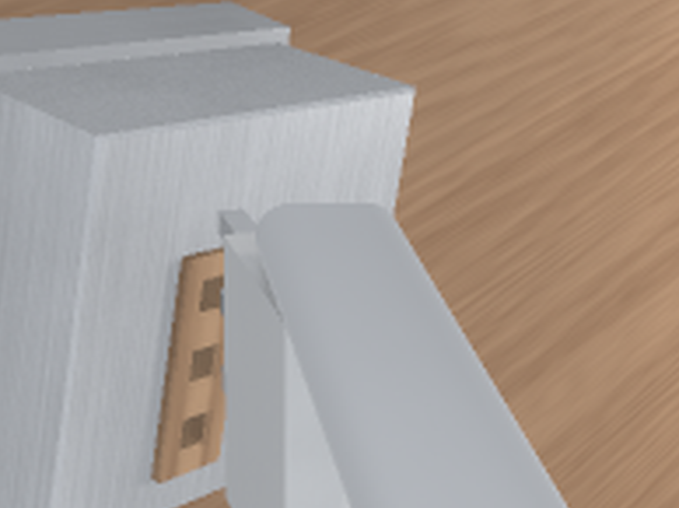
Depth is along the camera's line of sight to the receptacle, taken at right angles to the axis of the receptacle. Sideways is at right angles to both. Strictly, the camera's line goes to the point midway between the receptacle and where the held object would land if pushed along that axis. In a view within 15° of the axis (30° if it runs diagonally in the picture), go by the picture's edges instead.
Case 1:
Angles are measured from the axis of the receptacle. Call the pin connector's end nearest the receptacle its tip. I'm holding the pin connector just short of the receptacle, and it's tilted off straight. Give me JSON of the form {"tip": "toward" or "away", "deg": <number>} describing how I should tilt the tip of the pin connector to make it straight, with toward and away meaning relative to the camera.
{"tip": "toward", "deg": 29.3}

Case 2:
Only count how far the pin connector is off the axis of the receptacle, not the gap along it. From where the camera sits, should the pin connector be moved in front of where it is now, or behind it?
behind

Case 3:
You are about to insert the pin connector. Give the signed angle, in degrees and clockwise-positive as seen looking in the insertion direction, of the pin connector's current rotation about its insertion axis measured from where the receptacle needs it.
-7.9°

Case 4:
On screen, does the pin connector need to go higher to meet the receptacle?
No

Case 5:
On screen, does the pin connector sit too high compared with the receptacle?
Yes

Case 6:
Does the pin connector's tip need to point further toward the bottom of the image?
Yes
